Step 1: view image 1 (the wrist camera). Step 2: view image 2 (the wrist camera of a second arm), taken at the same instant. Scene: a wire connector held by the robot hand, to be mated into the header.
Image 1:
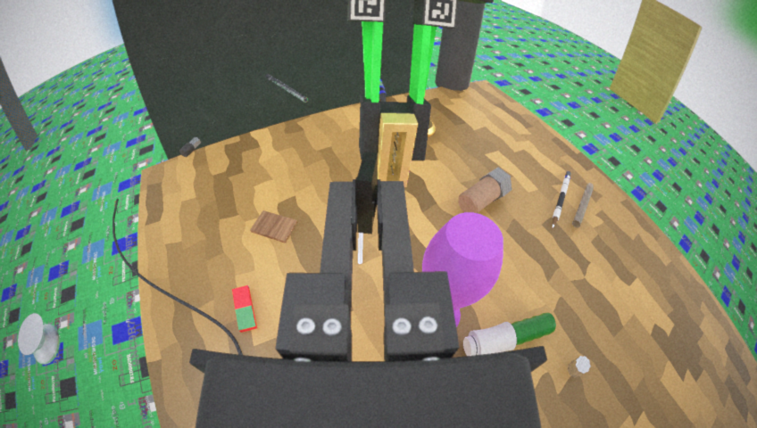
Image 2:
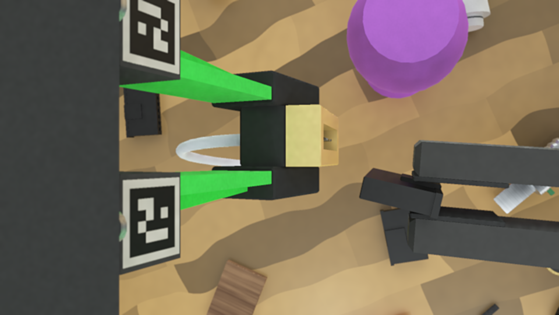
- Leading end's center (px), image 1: (371, 178)
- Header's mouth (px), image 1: (396, 158)
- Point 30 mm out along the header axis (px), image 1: (404, 197)
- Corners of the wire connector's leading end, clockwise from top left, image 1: (364, 151), (378, 152), (377, 201), (365, 200)
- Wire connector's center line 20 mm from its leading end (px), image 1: (365, 205)
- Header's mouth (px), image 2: (330, 138)
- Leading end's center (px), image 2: (366, 181)
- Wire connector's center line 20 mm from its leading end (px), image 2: (428, 196)
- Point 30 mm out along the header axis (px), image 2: (427, 137)
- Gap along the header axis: 11.0 mm
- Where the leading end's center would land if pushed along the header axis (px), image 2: (332, 181)
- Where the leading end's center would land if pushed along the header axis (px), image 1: (369, 164)
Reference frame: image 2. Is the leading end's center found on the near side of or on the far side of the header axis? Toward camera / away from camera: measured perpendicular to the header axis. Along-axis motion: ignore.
Far side
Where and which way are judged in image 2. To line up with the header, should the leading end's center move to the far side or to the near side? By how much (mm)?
Near side, 4.5 mm
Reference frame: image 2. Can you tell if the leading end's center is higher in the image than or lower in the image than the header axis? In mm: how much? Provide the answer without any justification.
Lower, 13.9 mm
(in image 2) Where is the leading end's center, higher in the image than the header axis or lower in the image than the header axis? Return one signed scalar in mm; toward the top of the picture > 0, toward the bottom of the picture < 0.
-13.9
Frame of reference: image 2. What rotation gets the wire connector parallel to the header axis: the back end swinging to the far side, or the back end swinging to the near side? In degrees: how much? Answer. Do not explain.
Far side, 1 degree
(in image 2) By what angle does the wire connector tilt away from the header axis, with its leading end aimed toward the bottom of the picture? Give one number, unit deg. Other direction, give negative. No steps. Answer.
-13
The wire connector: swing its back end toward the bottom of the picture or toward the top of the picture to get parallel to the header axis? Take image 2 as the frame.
Up
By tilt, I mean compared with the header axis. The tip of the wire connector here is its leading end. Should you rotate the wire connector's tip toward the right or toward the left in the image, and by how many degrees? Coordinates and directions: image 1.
Toward the left, 12°
